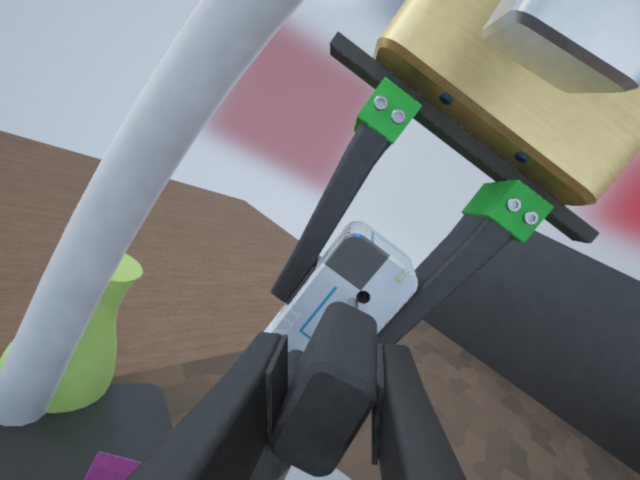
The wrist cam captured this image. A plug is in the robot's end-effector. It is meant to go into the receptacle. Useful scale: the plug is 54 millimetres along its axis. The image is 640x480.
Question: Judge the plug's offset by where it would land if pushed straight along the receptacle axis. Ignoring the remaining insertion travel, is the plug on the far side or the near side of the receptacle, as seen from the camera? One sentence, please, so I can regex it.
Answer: It is on the far side.
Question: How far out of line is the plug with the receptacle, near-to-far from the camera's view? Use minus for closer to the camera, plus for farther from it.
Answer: +2.4 mm
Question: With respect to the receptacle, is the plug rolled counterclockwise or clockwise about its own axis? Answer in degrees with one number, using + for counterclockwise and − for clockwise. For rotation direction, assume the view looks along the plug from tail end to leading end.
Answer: 11.3
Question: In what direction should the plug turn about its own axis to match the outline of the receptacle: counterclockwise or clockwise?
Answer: Clockwise
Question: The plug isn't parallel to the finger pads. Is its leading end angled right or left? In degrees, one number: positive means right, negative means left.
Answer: 1.1
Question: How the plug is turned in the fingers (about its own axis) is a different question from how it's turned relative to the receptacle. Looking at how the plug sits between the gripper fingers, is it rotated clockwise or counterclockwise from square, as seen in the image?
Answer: Clockwise
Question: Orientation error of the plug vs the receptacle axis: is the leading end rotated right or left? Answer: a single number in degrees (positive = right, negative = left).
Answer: 0.7
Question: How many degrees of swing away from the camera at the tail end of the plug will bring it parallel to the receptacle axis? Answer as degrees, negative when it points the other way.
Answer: 0.4
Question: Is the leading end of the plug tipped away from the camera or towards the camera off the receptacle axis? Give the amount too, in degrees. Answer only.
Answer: Away, 0.4°
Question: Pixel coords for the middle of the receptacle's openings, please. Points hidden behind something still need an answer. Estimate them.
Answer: [348, 314]
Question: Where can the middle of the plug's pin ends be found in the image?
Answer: [341, 323]
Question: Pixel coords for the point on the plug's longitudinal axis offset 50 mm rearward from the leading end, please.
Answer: [321, 416]
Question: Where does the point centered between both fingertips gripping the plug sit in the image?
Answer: [330, 373]
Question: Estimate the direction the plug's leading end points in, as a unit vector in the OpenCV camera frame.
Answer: [0.15, -0.24, 0.96]
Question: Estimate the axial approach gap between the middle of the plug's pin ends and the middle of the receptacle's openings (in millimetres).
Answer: 2.8 mm
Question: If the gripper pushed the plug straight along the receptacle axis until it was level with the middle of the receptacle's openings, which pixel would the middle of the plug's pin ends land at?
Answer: [342, 319]
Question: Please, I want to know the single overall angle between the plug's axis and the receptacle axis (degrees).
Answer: 0.8°
